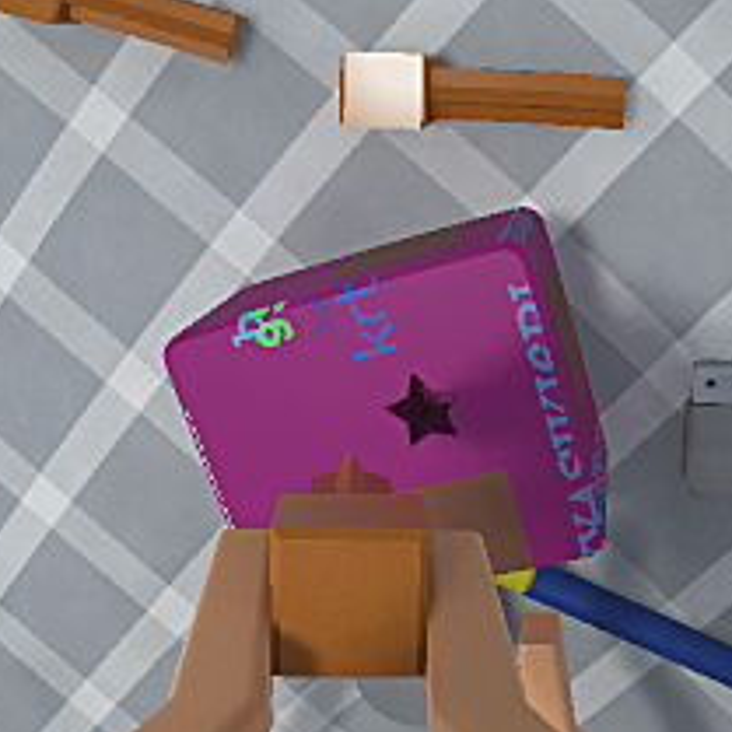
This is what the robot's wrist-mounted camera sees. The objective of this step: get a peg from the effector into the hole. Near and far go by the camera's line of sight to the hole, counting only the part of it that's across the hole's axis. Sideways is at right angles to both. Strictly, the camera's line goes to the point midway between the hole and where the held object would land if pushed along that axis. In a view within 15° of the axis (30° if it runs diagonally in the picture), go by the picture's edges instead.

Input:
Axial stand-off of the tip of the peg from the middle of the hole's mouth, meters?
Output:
0.0444 m
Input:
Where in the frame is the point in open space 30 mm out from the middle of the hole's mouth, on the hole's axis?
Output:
(394, 471)
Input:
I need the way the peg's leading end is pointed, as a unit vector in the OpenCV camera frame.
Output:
[-0.01, -0.24, 0.97]
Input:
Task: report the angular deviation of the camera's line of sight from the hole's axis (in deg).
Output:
21
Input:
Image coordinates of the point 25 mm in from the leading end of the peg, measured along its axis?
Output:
(350, 529)
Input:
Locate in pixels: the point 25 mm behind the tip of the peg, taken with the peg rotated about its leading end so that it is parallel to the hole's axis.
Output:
(306, 565)
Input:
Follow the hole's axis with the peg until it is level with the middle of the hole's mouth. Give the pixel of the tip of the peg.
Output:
(404, 396)
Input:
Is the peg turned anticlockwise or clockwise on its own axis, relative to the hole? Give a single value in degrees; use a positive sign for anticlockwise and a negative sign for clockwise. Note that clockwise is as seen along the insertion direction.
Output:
-18
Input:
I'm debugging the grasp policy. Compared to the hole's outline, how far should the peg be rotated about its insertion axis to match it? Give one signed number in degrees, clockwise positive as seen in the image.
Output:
-18°
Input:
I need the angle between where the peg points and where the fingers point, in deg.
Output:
20
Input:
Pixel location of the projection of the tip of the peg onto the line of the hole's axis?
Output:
(376, 508)
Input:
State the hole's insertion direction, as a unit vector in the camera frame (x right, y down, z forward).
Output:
[0.21, -0.42, 0.88]
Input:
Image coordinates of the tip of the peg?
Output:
(350, 489)
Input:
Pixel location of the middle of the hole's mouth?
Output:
(424, 411)
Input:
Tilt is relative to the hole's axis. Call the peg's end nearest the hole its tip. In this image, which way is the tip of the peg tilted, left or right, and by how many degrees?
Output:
Left, 6 degrees
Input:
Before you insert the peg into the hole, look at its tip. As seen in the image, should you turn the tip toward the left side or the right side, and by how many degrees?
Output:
The right side, 6 degrees
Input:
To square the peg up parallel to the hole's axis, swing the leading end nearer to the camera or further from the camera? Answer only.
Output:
nearer
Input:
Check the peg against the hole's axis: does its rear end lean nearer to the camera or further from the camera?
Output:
nearer
